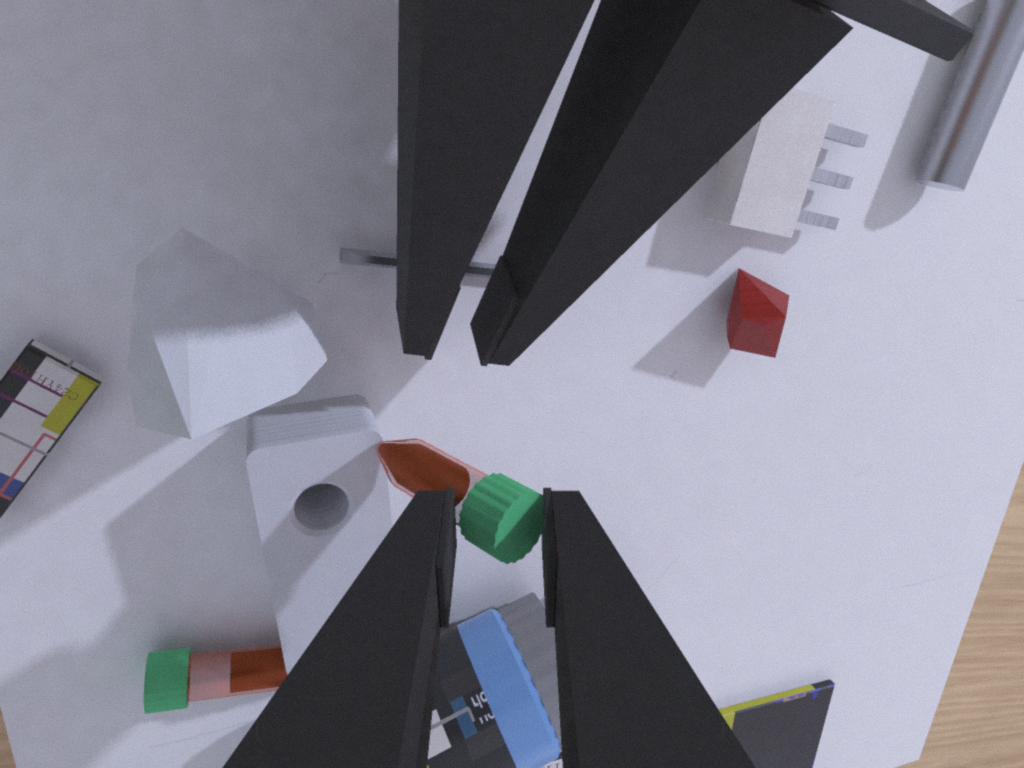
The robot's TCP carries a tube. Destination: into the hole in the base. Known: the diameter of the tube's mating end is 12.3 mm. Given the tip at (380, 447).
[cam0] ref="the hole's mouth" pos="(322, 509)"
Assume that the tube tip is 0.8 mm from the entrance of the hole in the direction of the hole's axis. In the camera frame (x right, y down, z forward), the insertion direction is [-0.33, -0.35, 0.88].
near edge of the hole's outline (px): (315, 487)
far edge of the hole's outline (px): (328, 531)
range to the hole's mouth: 17.7 cm
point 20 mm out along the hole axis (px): (330, 556)
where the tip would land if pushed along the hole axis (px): (380, 445)

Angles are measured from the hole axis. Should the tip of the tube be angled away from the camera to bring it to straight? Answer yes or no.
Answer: yes

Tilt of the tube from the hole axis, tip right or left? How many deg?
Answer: 26° left

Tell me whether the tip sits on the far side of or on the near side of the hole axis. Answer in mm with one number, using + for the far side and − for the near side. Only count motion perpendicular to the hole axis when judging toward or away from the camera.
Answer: -12.4

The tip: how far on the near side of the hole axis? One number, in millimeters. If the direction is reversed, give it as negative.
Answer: 12.4
